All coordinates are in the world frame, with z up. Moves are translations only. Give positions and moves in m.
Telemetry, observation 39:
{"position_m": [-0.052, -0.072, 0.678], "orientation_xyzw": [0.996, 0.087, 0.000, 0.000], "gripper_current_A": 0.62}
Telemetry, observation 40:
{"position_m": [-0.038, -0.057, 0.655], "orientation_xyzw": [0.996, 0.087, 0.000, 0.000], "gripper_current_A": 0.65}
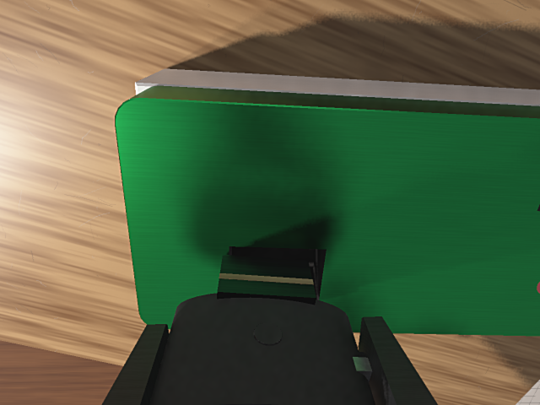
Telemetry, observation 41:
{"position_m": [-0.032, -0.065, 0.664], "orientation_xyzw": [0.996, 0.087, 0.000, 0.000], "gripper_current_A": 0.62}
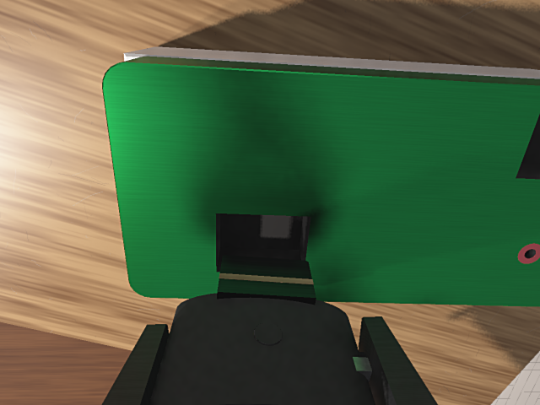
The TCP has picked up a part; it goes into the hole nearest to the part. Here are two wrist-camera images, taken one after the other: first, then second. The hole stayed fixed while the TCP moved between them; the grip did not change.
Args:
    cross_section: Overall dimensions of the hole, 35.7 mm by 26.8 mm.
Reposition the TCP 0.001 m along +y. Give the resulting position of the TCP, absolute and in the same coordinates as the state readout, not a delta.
[-0.032, -0.064, 0.664]
